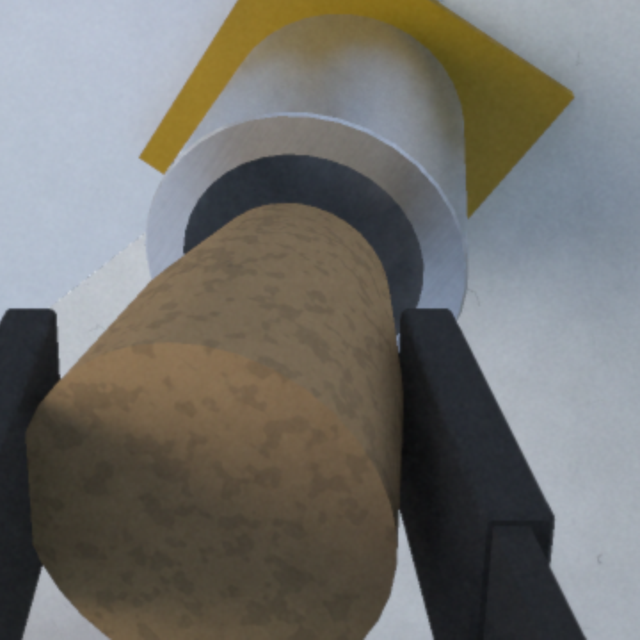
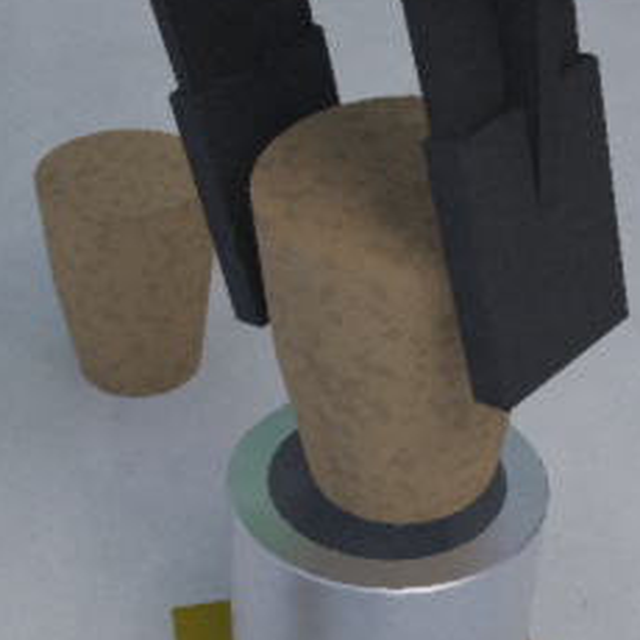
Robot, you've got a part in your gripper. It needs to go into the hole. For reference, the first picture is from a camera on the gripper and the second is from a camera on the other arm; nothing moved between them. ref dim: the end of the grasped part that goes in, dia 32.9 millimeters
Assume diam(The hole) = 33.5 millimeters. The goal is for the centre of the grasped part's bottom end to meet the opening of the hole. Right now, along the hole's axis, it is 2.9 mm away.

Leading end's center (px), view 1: (293, 293)
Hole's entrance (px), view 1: (300, 265)
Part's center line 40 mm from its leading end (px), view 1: (214, 482)
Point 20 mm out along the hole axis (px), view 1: (273, 353)
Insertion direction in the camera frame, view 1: [0.22, -0.35, 0.91]
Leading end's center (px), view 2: (402, 454)
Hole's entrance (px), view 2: (386, 477)
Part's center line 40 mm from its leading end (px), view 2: (400, 215)
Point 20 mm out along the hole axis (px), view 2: (392, 361)
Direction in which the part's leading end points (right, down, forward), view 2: [0.09, 0.66, 0.75]
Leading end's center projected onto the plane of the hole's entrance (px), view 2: (401, 471)
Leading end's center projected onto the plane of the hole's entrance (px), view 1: (296, 281)
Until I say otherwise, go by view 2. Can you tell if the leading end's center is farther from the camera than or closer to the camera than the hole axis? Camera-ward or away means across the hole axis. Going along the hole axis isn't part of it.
Farther
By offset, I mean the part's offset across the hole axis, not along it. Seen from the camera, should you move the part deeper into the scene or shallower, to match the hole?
Shallower
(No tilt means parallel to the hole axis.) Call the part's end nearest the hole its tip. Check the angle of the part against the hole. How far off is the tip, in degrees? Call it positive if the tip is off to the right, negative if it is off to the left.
+3.0°
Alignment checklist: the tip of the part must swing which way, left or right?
left
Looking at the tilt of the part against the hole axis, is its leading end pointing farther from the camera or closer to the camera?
Farther
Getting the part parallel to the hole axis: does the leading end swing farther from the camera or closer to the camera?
Closer
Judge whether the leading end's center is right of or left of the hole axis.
Right
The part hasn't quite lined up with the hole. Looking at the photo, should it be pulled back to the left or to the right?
It should be pulled back to the left.
